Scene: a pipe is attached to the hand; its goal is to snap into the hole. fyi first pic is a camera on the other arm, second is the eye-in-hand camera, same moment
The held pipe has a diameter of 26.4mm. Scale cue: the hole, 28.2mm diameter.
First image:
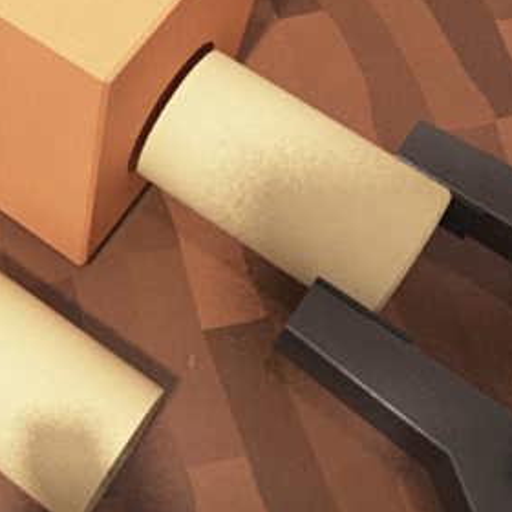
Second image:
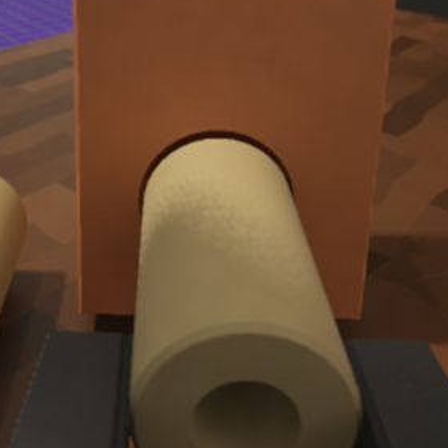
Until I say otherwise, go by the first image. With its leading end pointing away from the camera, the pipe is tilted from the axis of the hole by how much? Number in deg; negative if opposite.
0

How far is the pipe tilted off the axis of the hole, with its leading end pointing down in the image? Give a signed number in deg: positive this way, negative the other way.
0

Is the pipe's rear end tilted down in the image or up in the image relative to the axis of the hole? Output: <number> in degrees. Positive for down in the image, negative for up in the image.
0
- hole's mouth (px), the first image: [171, 108]
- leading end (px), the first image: [178, 112]
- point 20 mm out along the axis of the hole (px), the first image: [268, 169]
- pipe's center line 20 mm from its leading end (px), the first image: [275, 174]
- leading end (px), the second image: [217, 206]
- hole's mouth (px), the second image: [216, 201]
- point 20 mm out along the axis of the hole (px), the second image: [225, 271]
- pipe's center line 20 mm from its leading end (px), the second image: [226, 278]
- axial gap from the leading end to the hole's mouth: 1 mm
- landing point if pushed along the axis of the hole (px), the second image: [216, 201]
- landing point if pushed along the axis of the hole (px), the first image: [171, 108]
